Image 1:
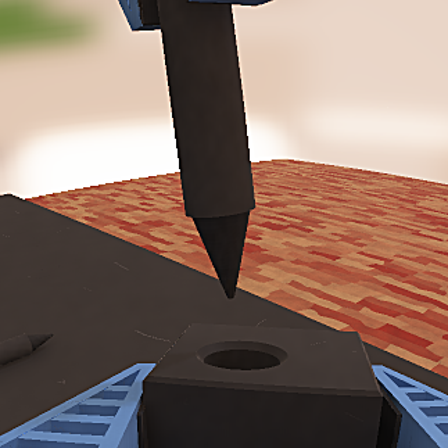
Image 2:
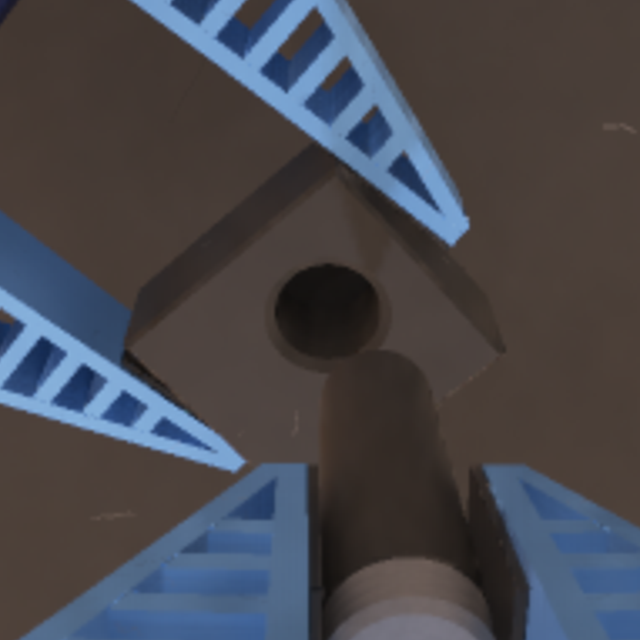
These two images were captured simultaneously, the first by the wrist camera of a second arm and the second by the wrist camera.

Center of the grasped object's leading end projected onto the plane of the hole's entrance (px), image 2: (367, 327)
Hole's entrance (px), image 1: (242, 354)
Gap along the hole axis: 11 mm

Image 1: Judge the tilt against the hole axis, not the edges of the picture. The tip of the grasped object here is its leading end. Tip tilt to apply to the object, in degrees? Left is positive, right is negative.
+7°

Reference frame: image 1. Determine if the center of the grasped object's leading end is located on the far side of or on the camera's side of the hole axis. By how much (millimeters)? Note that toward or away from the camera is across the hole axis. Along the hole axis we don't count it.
6 mm to the far side

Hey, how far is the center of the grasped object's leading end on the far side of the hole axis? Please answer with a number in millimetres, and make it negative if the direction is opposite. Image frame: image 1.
6

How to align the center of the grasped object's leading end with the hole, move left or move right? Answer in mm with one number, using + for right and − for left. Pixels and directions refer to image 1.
3
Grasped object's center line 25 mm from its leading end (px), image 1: (217, 181)

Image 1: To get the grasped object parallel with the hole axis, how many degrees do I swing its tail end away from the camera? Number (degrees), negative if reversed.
8

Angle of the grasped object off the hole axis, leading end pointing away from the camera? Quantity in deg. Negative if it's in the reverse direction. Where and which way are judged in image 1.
8
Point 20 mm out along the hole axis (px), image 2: (330, 379)
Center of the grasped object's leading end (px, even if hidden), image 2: (371, 360)
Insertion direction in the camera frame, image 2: [0.02, -0.44, 0.90]
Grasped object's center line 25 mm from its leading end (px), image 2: (378, 418)
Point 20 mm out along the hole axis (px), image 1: (244, 258)
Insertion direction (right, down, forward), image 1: [-0.01, 0.97, 0.22]
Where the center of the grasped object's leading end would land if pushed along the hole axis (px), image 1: (230, 345)
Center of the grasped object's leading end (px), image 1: (230, 297)
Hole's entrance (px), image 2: (328, 316)
